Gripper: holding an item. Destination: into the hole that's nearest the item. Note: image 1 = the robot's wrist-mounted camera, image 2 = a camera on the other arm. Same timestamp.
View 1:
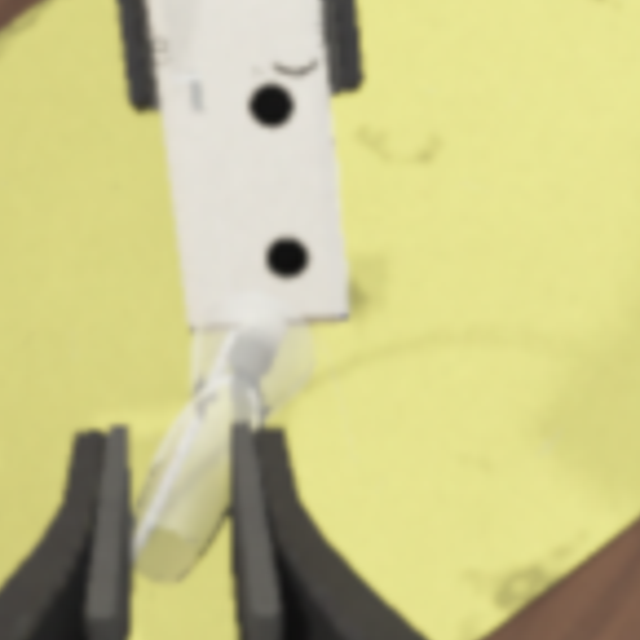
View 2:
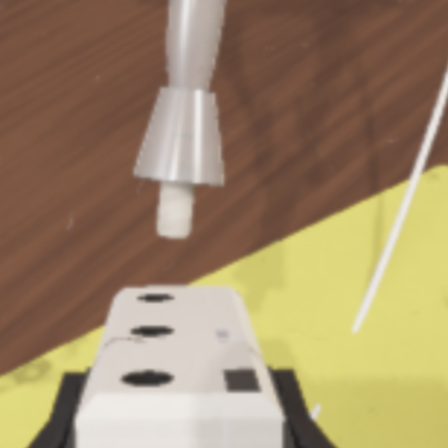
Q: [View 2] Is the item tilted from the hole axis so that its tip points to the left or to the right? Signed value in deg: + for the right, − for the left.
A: -7

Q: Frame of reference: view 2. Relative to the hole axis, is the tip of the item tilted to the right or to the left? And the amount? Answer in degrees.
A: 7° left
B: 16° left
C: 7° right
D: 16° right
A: A

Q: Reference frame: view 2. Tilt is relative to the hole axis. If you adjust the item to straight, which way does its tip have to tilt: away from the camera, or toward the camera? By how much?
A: Away from the camera, 2 degrees

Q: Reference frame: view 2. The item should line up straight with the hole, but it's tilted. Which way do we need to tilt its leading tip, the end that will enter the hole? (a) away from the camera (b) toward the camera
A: a

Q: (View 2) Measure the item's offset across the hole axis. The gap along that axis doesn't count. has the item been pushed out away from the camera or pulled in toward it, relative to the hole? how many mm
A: pushed out away from the camera, 7 mm

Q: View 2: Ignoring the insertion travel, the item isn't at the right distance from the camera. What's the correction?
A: Bring it closer to the camera.
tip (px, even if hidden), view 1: [266, 323]
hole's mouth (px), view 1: [287, 257]
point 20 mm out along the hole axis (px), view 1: [282, 297]
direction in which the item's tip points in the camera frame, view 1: [0.24, -0.39, 0.89]
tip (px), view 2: [172, 235]
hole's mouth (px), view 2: [155, 297]
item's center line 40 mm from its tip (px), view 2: [194, 25]
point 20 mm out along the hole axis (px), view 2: [153, 189]
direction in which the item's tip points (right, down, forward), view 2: [-0.10, 0.97, 0.23]
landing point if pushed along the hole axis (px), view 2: [173, 290]
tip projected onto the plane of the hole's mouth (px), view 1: [270, 301]

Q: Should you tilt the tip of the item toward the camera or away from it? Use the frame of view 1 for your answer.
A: away

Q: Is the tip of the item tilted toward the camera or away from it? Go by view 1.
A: toward
